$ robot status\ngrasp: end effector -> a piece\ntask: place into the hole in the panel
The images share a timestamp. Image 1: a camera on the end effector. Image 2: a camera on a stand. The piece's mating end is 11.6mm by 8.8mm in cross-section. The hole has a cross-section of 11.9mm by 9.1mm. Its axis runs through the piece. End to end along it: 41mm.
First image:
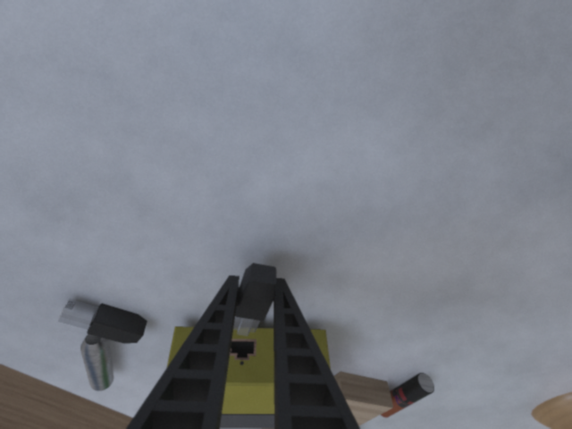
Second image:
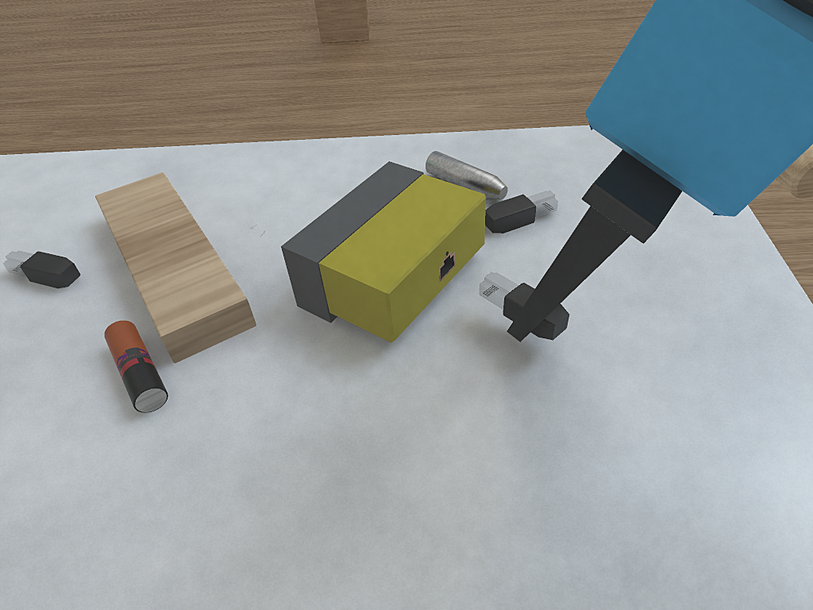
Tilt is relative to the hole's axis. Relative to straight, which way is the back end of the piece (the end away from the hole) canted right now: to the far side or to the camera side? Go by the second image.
Camera side
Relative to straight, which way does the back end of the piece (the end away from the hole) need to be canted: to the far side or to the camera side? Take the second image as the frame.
Far side
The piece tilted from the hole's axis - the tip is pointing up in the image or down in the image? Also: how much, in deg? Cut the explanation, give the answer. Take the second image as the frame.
8 degrees up
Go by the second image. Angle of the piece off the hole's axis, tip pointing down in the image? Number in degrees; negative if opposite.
-8
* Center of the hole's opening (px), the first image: [242, 347]
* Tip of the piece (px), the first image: [243, 325]
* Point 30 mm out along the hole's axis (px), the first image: [243, 316]
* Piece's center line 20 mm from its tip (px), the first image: [252, 301]
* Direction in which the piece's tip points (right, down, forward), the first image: [-0.27, 0.71, 0.65]
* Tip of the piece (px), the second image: [487, 283]
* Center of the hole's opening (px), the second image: [447, 267]
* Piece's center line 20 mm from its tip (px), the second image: [521, 303]
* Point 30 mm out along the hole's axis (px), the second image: [502, 289]
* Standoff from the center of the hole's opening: 21.9 mm
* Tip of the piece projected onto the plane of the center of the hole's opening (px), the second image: [447, 267]
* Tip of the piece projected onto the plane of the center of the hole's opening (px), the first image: [242, 347]
